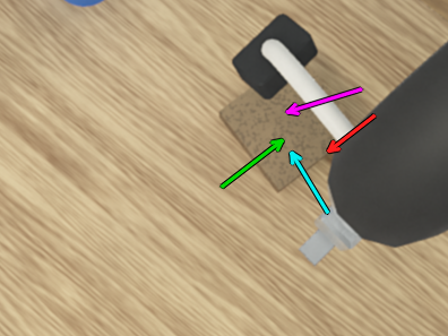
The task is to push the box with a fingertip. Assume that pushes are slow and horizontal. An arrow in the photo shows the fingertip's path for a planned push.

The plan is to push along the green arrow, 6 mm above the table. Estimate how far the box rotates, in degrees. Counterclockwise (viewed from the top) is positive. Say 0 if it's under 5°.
11
